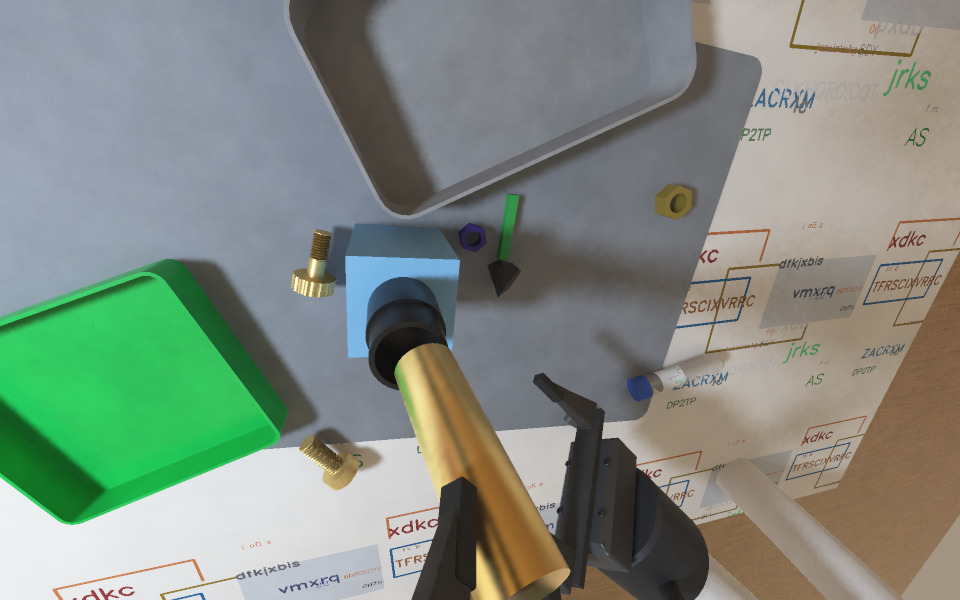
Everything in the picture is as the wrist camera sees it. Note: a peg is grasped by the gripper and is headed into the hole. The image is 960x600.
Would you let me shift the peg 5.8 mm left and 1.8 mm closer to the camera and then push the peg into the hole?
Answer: Not yet. Swing the peg's rear end 10 degrees left and 15 degrees closer to the camera, pivoting on its tip. Then make that move, and slide it straight in.
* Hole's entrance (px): (409, 357)
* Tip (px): (424, 366)
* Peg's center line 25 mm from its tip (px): (444, 411)
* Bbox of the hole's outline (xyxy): [374, 327, 443, 386]
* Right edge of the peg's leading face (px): (453, 357)
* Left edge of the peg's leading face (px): (394, 376)
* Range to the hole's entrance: 17.3 cm
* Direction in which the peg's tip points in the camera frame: [-0.41, -0.56, 0.72]
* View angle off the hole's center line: 31 degrees
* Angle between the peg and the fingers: 26 degrees
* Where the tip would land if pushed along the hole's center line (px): (423, 358)
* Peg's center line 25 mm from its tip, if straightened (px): (432, 402)
